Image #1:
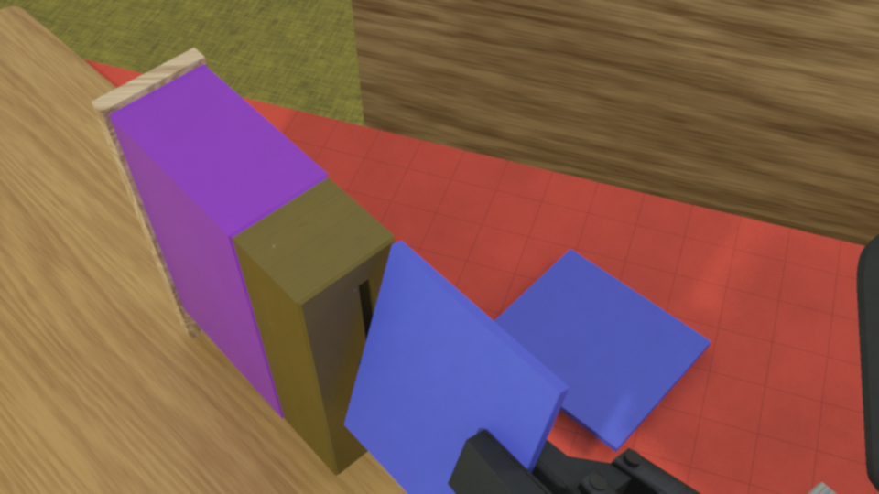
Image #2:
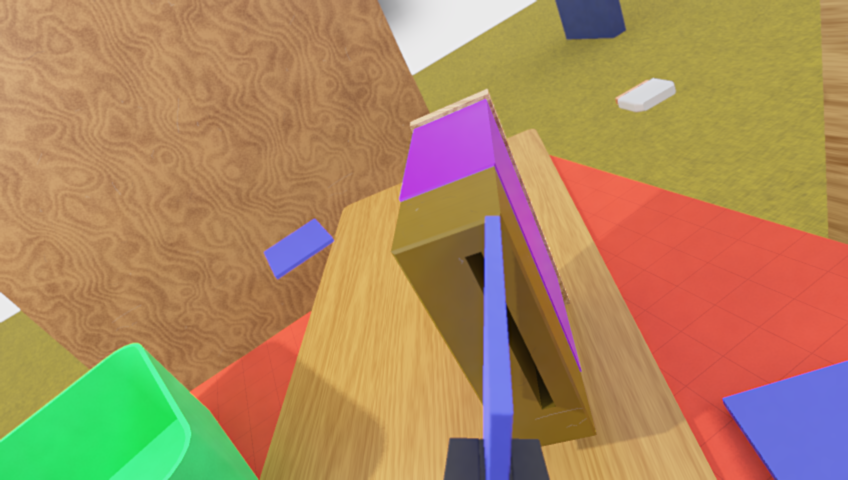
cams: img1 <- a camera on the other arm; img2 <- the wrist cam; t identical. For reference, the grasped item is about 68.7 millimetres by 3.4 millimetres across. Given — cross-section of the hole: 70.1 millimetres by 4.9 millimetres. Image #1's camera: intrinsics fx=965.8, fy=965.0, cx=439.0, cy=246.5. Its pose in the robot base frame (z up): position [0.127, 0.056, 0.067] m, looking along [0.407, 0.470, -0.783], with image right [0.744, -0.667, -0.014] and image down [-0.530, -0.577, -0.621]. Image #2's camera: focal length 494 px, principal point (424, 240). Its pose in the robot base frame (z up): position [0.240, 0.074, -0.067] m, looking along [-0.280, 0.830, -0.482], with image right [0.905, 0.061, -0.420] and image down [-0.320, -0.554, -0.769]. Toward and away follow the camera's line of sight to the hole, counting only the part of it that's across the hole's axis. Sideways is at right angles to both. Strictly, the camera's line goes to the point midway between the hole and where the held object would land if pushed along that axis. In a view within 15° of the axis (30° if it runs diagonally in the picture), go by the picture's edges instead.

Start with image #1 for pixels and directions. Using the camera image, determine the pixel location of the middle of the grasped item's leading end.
(370, 338)
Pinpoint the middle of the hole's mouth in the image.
(374, 350)
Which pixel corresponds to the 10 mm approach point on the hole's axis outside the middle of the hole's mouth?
(396, 372)
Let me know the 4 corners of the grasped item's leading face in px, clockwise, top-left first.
(391, 243), (401, 240), (352, 420), (343, 424)
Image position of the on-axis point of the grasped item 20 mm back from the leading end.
(416, 383)
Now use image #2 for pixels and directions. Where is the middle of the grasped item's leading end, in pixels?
(490, 319)
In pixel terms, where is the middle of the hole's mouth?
(515, 339)
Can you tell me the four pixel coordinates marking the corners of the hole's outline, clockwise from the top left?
(464, 257), (481, 251), (555, 406), (541, 409)
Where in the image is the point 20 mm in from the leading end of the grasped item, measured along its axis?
(491, 370)
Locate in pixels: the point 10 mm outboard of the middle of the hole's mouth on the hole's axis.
(518, 364)
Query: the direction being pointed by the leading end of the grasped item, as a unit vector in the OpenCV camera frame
[0.10, -0.52, 0.85]
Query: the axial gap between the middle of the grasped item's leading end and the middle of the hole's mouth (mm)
4
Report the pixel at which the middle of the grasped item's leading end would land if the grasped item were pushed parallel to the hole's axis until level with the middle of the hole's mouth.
(489, 310)
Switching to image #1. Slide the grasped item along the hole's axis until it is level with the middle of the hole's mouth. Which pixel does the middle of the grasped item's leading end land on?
(362, 330)
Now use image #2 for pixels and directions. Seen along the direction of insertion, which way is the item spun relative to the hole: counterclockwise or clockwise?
It's spun clockwise.
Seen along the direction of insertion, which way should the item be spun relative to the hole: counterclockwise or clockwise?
It should be spun counterclockwise.
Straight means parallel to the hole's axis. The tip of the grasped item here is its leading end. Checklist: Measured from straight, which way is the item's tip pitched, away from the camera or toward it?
The tip is pitched 2° away from the camera.
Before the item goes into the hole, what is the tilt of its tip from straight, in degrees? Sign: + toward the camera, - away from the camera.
-2°
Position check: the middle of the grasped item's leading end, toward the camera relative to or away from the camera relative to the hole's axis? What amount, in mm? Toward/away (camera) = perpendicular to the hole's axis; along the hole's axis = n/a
13 mm toward
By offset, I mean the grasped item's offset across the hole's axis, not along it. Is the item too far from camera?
No
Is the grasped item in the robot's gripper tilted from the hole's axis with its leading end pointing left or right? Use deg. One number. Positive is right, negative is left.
2
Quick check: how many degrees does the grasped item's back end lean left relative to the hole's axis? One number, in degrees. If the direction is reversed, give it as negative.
2
